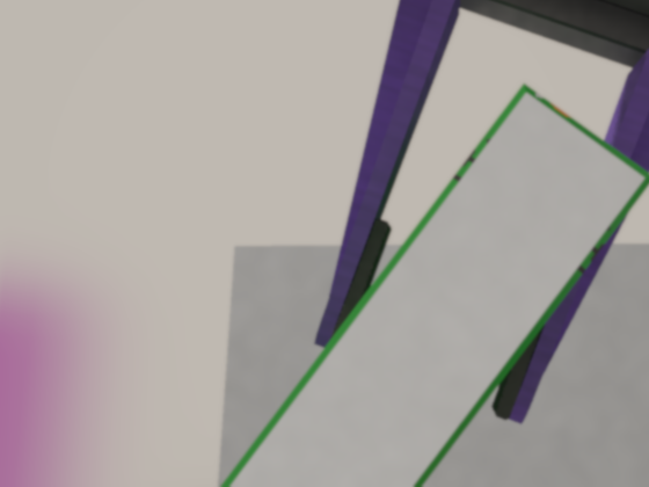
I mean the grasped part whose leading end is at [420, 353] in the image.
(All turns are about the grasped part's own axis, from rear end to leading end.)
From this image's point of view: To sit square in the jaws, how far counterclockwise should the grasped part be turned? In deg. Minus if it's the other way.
+16

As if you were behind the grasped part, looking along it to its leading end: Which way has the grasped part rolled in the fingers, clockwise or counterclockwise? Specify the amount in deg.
Counterclockwise, 16°
